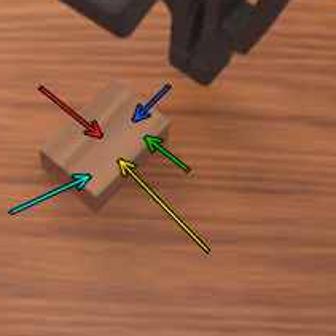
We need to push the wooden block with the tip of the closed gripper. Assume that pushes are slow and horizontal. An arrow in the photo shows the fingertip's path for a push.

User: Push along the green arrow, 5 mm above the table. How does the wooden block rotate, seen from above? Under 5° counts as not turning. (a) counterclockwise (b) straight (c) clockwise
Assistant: a
